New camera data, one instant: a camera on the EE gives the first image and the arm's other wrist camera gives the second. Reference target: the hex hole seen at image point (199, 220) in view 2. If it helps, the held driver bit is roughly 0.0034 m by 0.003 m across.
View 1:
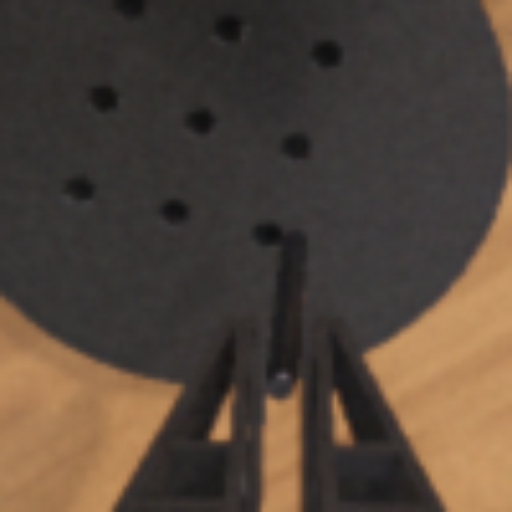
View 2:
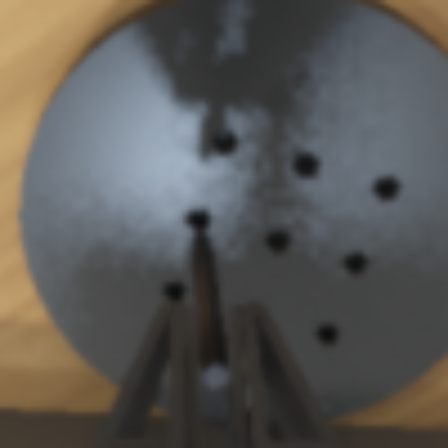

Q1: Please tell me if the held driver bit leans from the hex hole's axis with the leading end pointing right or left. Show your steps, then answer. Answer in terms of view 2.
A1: Leading end at [200, 242]
30 mm back along its center line: [215, 370]
If it were straight, that would be at [194, 365]
The difference has a component of 21.4 px right
At about 9.21 px/mm, that's 21.4 / 9.21 = 2.3 mm
Its back end leans asin(2.3 / 30) = 4° that way, so its leading end points left
Answer: left

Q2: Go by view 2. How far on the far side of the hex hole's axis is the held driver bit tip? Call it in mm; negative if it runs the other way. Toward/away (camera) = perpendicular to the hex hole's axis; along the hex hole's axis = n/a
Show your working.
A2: View 2: leading end at [200, 242], hex hole at [199, 220]
View 1: leading end at [295, 241], hex hole at [296, 149]
Let g be the gap along the axis, d the offset away from view 2's camera, and s the offset to the right in view 2
s ≈ 0.4 mm
In view 2 it looks 2.8 mm out along the axis: 0.43 g + 0.9 d = 2.8
In view 1 it looks 10.3 mm out along the axis: 0.44 g - 0.89 d - 0.1 s = 10.3
Solving: g = 15.2 mm, d = -4.1 mm
Answer: -4.1

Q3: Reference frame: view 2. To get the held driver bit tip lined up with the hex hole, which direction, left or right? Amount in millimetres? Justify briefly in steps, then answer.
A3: Leading end at [200, 242], hex hole at [199, 220]
Gap along the axis ≈ 15.2 mm
Pushed straight in, it lands at [203, 194]
Its miss has a component of 2.7 px right
Scale that way ≈ 7.05 px/mm
Offset = 2.7 / 7.05 = 0.4 mm
Answer: left, 0.4 mm

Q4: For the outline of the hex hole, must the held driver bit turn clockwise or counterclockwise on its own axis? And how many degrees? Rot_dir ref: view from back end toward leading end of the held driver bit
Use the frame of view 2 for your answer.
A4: Can't tell exactly from this view: somewhere between 33 degrees clockwise and 14 degrees counterclockwise. A closer look or another angle would help.

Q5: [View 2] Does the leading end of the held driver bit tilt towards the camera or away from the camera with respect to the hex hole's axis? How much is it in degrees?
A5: towards, 1 degree
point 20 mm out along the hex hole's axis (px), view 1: [301, 229]
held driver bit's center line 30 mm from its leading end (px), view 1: [280, 382]
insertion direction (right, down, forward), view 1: [-0.01, -0.55, 0.83]
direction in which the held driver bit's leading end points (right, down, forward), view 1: [0.07, -0.54, 0.84]
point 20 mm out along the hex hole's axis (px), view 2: [195, 287]
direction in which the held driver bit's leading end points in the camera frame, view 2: [-0.01, -0.45, 0.89]
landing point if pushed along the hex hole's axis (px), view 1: [291, 180]

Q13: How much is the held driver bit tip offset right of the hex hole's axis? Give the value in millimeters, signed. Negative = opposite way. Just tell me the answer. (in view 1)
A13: -0.8
